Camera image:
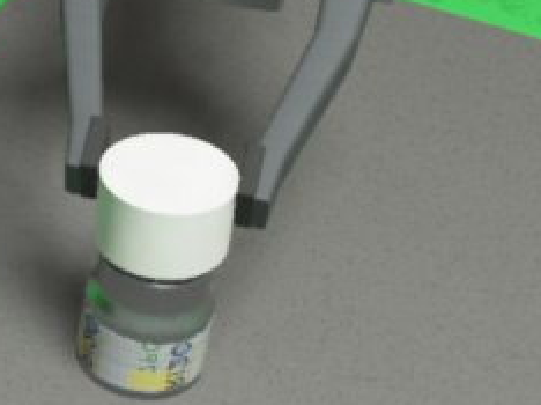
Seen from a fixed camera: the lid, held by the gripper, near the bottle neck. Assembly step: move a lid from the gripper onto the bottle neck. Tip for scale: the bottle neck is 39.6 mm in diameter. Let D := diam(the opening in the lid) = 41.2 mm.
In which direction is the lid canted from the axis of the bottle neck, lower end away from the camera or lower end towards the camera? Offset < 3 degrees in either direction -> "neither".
neither
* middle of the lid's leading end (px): (160, 238)
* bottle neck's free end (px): (159, 249)
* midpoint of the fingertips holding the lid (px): (165, 196)
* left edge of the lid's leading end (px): (93, 228)
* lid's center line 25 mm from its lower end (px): (168, 177)
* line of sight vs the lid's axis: 54 degrees
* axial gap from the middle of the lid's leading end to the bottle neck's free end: 4.7 mm
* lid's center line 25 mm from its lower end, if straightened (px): (171, 177)
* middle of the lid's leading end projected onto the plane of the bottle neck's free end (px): (158, 249)
